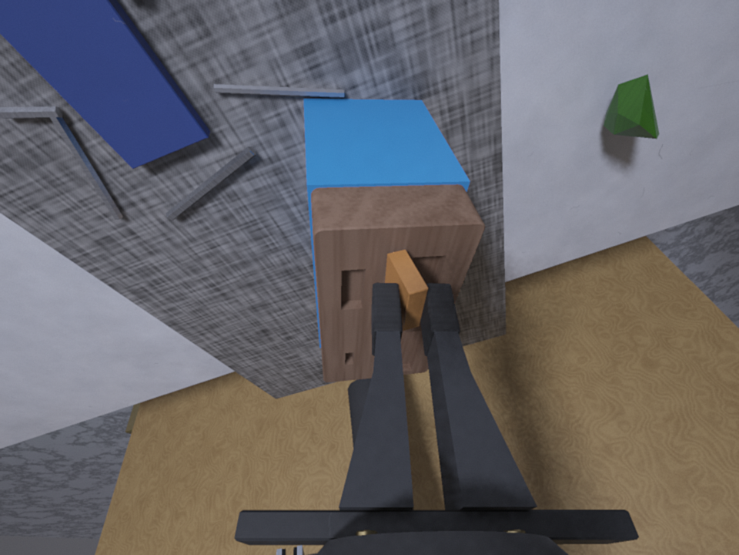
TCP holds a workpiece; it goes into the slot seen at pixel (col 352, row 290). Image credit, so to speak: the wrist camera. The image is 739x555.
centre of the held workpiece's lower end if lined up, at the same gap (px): (353, 294)
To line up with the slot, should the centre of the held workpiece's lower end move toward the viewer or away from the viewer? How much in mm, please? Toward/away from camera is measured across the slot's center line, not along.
away, 9.5 mm
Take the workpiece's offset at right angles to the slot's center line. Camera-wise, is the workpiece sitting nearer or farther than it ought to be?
nearer
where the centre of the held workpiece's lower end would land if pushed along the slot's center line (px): (392, 268)
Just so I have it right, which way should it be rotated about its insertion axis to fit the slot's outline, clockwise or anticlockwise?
Clockwise
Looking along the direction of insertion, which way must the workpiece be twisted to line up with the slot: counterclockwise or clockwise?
clockwise
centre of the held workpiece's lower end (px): (393, 272)
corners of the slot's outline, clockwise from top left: (341, 270), (365, 269), (362, 308), (341, 309)
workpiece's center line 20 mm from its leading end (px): (413, 308)
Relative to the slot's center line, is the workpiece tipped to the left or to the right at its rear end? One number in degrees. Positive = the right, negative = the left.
11
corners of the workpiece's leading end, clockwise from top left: (387, 253), (404, 249), (399, 288), (383, 292)
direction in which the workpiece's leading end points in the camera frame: [-0.33, -0.72, 0.61]
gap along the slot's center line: 2.1 mm
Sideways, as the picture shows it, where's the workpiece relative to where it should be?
Too far right
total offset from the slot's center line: 21.3 mm
